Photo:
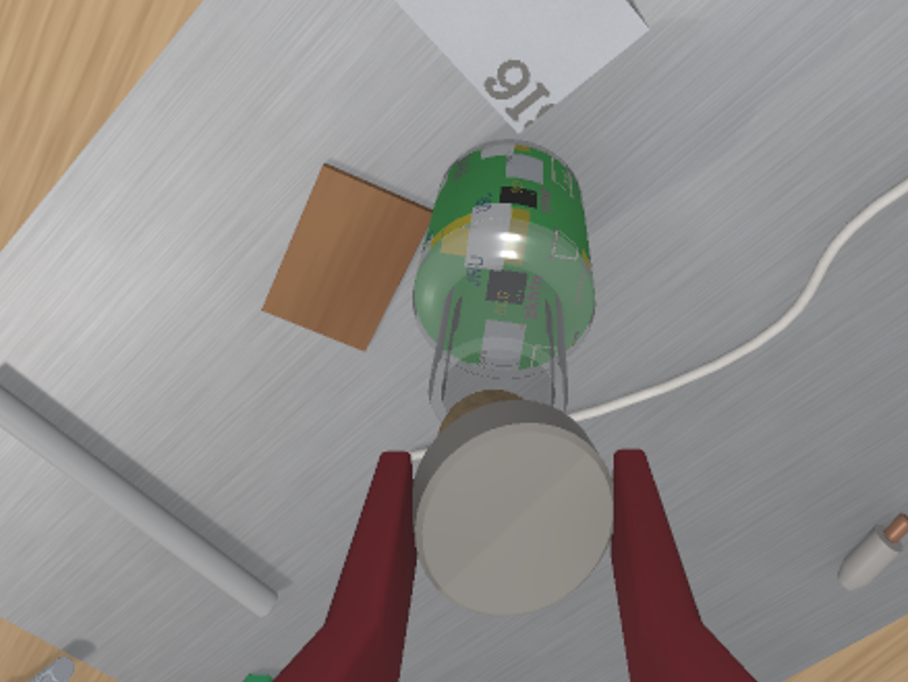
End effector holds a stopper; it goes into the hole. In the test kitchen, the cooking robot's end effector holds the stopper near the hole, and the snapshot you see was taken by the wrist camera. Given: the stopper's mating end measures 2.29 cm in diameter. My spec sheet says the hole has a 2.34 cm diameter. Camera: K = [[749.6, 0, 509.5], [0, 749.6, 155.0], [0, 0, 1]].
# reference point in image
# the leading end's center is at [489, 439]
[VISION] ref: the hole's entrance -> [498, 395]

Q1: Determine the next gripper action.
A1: Tilt the stopper's rear end 12° to the left and 17° away from the viewer, pivoting on its leading end. Shift the stopper 1.2 mm to the right and 0.9 mm away from the viewer. Then slide it straight in.
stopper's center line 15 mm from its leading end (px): [505, 483]
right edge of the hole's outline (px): [554, 399]
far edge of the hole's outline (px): [495, 438]
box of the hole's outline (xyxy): [441, 349, 555, 438]
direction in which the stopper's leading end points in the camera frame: [-0.20, -0.13, 0.97]
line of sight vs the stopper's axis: 30°
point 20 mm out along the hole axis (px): [493, 472]
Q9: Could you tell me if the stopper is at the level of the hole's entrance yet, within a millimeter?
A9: no
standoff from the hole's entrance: 13.0 mm
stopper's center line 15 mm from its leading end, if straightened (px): [484, 505]
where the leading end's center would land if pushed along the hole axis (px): [492, 391]
